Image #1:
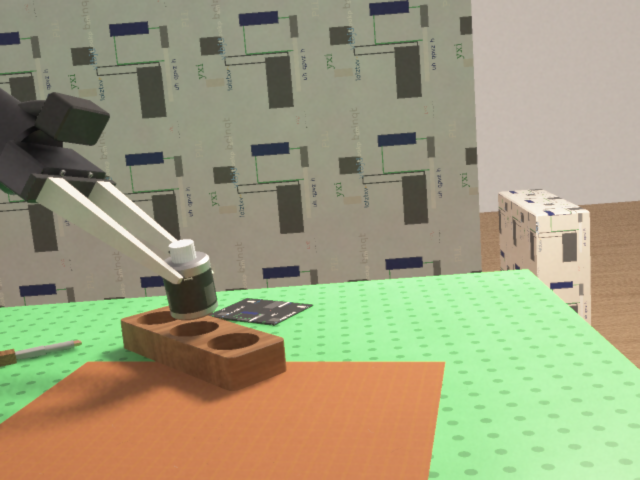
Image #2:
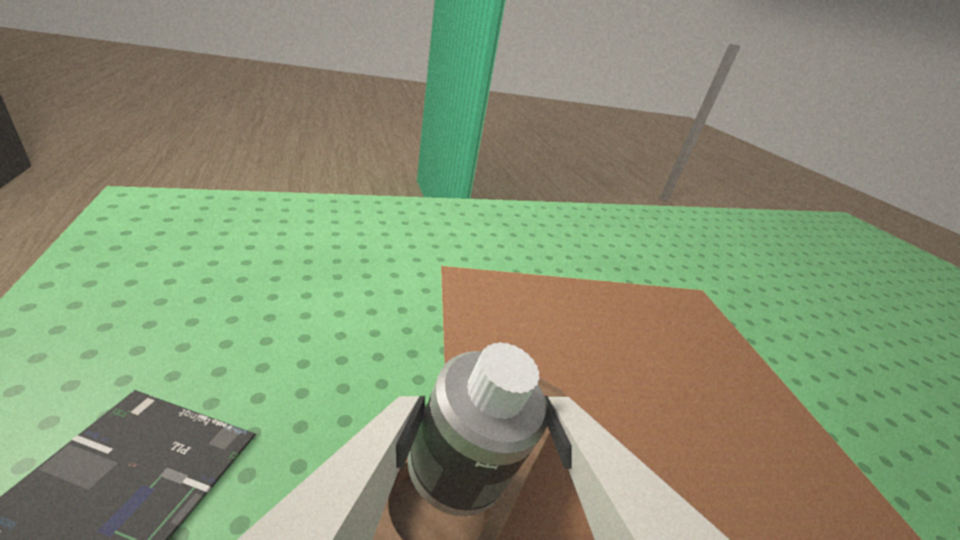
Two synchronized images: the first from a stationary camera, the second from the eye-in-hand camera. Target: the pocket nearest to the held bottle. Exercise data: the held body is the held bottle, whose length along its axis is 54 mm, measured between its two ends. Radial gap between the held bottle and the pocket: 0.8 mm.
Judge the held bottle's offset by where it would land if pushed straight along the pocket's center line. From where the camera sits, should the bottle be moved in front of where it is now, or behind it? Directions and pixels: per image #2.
in front
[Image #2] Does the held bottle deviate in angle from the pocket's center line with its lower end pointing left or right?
left
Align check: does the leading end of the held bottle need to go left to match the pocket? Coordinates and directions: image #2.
yes
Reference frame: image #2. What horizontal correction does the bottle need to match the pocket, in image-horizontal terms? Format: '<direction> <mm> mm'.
left 2.9 mm
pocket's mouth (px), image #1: [194, 328]
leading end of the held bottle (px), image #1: [195, 311]
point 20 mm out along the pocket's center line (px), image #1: [191, 303]
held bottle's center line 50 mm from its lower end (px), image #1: [182, 248]
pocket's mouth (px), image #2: [440, 497]
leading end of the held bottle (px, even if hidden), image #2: [456, 465]
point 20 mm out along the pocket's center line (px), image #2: [447, 467]
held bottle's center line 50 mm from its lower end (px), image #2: [505, 374]
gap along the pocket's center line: 14.8 mm
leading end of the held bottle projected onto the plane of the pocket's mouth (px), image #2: [450, 487]
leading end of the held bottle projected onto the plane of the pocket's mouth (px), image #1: [197, 330]
